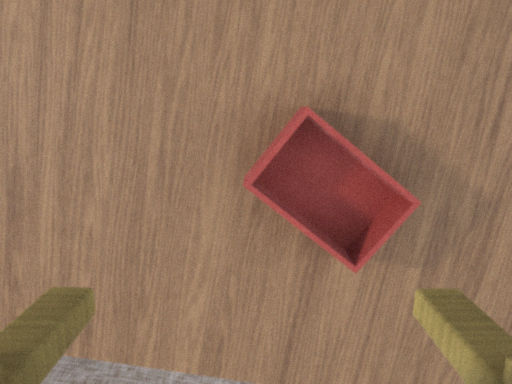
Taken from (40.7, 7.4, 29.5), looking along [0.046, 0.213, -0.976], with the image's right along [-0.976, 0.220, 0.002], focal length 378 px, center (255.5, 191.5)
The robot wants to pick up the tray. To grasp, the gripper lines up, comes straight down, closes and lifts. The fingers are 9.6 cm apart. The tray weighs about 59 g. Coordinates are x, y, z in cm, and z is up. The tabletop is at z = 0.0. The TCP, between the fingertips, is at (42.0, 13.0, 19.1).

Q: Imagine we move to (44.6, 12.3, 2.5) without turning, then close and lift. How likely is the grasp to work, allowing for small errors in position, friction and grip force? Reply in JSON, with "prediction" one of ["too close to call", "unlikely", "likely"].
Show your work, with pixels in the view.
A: Open fingertips: (152, 186) and (284, 186)
Their height above the table: 2.5 cm
Way in: clear.
The fingers overlap it by 1.1 cm from their tips.
Width at the pads: 0.9 cm
Once gripped, the pads press on it about 15° from head-on.
Weight: about 59 g
Center of mass: (327, 187), 5.6 cm horizontally from the middle of where it's gripped
The pads can hold that.
Answer: {"prediction": "likely"}
